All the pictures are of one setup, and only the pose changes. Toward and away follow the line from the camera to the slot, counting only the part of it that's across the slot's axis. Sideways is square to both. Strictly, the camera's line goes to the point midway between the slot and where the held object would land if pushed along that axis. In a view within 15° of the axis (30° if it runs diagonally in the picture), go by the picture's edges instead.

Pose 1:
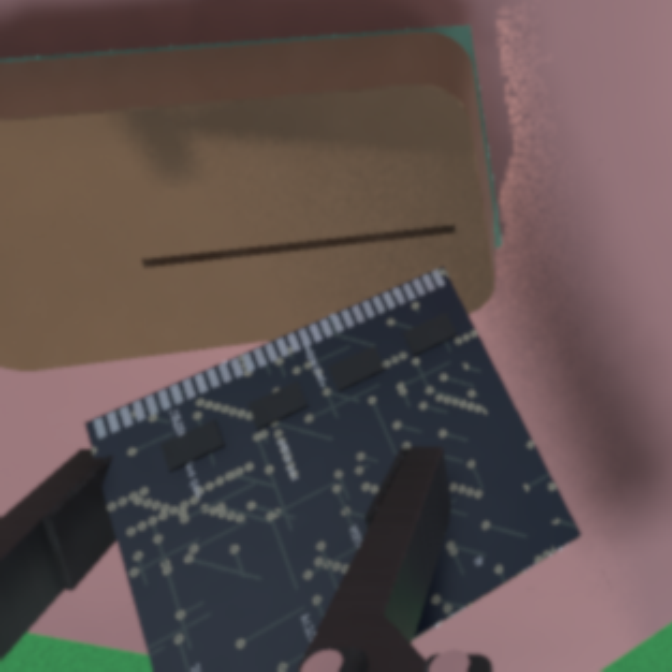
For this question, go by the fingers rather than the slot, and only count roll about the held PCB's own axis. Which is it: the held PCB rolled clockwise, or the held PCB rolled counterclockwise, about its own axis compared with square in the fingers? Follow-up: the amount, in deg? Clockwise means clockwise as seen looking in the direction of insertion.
clockwise, 13.1 degrees
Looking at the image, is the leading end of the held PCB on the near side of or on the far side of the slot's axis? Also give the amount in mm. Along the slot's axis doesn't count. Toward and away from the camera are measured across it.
near side, 3.1 mm
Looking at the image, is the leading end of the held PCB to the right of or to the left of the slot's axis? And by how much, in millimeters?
right, 0.6 mm
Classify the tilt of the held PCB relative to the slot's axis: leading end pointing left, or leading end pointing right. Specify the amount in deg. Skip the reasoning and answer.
left, 30.8 degrees
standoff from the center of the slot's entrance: 32.2 mm

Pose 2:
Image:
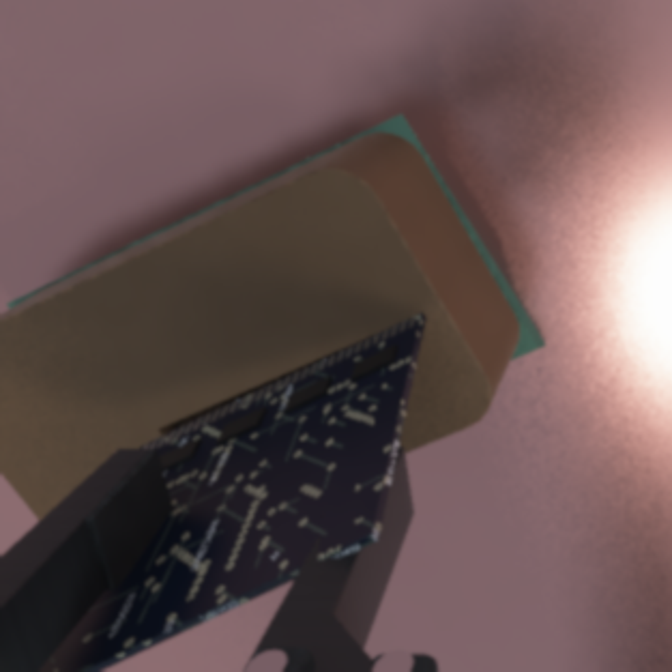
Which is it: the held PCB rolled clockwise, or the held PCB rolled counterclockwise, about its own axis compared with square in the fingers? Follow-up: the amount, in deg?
counterclockwise, 22.5 degrees
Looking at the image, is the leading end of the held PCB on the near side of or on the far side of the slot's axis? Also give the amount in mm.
near side, 3.3 mm
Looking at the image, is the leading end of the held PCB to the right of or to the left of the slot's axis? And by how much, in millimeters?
right, 0.1 mm
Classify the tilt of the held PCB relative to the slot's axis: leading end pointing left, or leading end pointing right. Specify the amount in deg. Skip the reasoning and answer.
left, 11.6 degrees
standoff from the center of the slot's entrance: 4.7 mm

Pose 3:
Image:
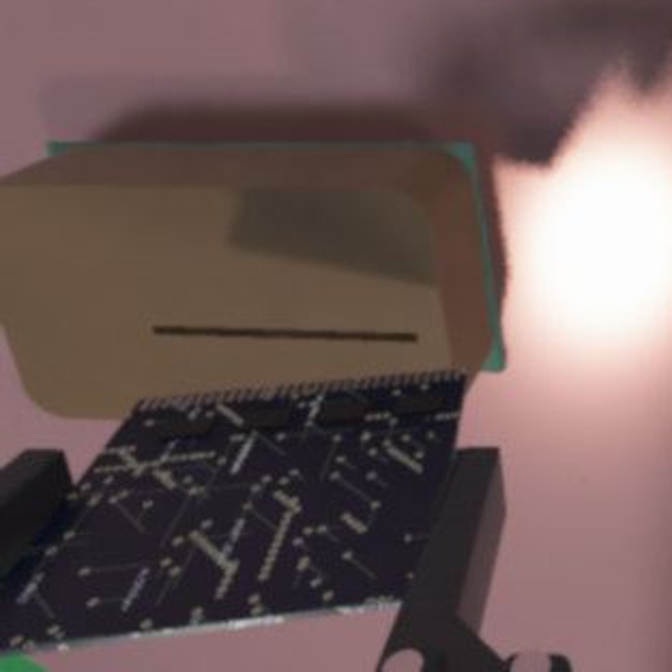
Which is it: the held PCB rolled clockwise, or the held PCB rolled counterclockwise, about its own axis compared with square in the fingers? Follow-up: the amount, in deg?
0.0 degrees
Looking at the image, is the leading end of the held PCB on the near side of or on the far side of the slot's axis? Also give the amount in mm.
near side, 14.2 mm
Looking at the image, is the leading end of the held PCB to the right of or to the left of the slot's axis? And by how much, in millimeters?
right, 11.6 mm
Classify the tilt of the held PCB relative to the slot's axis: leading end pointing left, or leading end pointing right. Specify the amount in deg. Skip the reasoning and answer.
left, 9.9 degrees
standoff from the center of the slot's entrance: 21.4 mm

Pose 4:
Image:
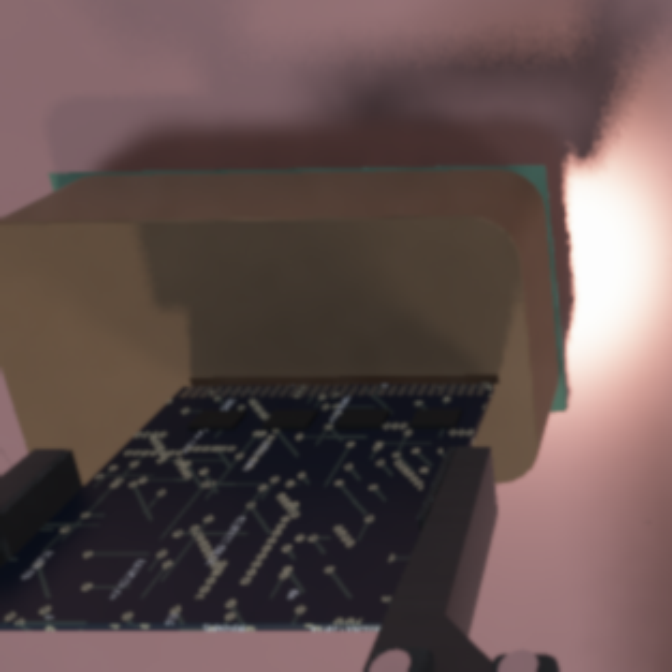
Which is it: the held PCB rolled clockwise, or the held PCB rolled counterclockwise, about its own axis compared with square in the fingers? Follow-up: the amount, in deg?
0.0 degrees
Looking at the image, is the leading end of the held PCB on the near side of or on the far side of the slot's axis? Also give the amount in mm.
0.0 mm
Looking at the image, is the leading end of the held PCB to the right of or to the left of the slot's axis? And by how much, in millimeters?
0.0 mm
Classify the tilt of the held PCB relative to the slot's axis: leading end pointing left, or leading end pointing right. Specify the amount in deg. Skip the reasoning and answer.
0.0 degrees
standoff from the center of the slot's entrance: 2.4 mm

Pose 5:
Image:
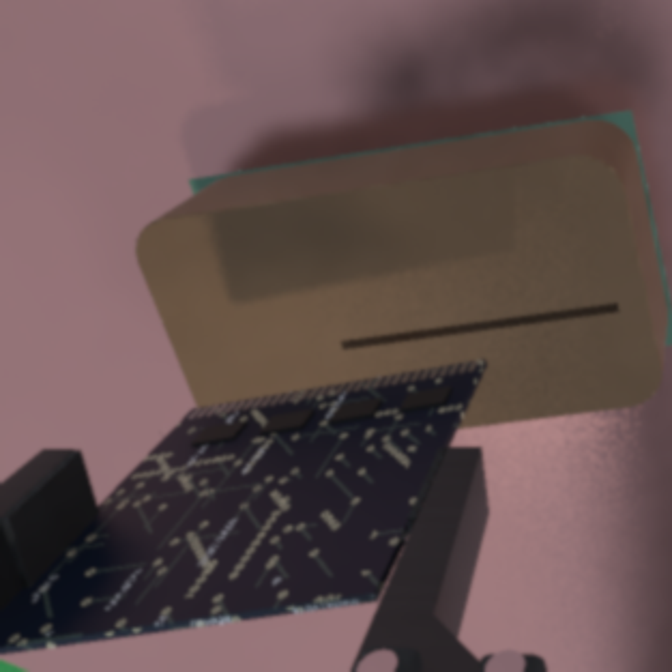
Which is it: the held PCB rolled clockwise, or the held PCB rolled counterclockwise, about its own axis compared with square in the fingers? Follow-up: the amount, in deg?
counterclockwise, 10.8 degrees
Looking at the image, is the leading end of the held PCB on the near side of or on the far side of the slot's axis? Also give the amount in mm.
far side, 14.8 mm
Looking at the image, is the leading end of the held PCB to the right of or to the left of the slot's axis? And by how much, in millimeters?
left, 18.7 mm
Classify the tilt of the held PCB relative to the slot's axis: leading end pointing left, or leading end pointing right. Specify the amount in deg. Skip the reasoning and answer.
right, 0.4 degrees
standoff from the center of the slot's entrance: 20.6 mm

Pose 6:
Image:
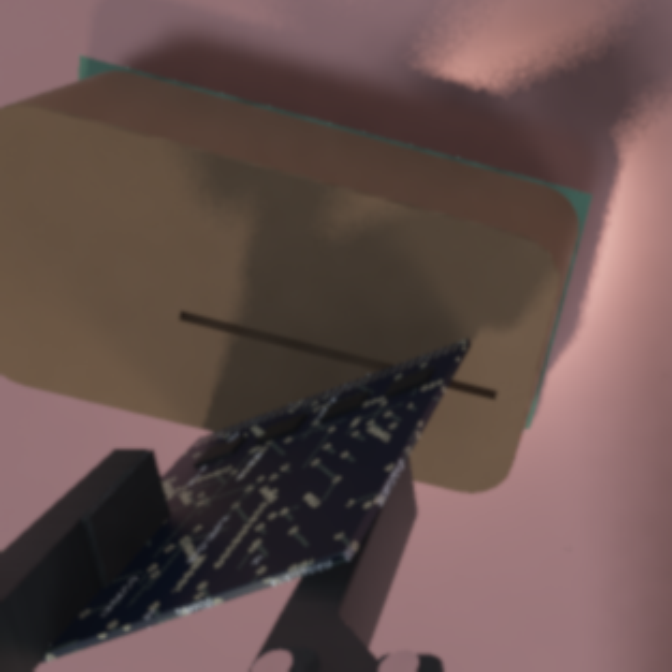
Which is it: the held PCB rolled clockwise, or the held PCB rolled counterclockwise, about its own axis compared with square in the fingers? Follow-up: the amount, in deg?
counterclockwise, 21.5 degrees
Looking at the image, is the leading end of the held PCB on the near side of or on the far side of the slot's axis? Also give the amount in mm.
far side, 8.0 mm
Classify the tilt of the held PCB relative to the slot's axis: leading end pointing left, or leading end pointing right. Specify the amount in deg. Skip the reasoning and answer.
right, 2.1 degrees
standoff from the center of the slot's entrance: 0.4 mm
